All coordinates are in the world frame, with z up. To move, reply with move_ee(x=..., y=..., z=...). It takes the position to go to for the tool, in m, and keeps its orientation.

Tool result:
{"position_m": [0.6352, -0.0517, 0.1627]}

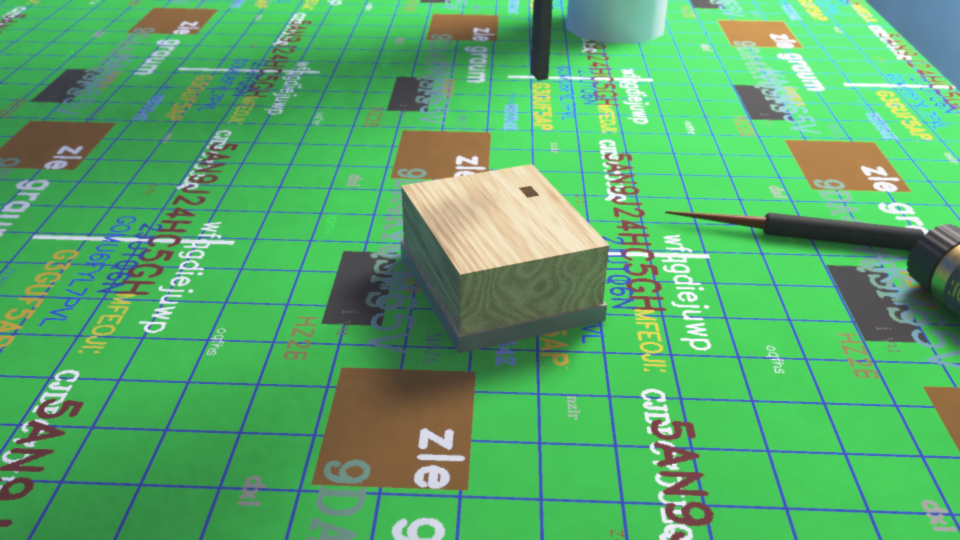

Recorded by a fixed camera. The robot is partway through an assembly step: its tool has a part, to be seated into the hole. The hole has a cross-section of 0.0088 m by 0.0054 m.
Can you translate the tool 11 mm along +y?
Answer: move_ee(x=0.6352, y=-0.0407, z=0.1627)
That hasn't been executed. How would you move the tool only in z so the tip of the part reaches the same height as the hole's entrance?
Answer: move_ee(x=0.6352, y=-0.0517, z=0.1245)
